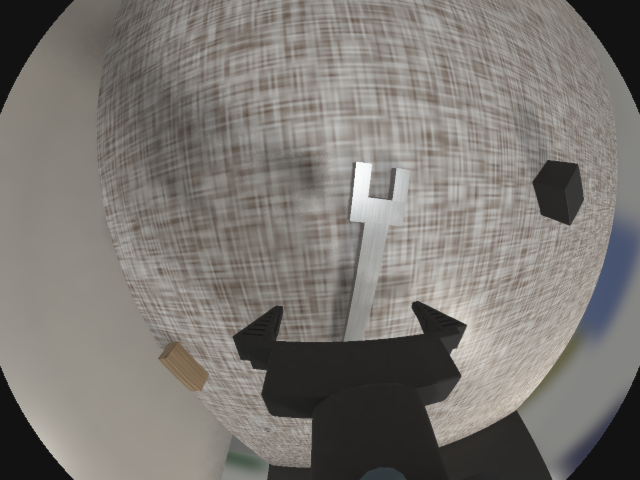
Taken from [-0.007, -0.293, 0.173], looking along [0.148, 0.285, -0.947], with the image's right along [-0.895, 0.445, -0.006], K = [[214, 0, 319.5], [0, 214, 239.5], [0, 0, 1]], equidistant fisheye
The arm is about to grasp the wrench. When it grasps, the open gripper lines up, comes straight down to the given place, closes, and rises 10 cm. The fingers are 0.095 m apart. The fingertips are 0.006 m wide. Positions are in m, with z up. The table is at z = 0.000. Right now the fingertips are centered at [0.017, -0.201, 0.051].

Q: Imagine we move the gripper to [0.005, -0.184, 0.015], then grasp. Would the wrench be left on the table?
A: Yes

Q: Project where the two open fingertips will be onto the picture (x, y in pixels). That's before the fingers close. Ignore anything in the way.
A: [310, 293] and [413, 289]

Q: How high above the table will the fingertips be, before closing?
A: 0.015 m
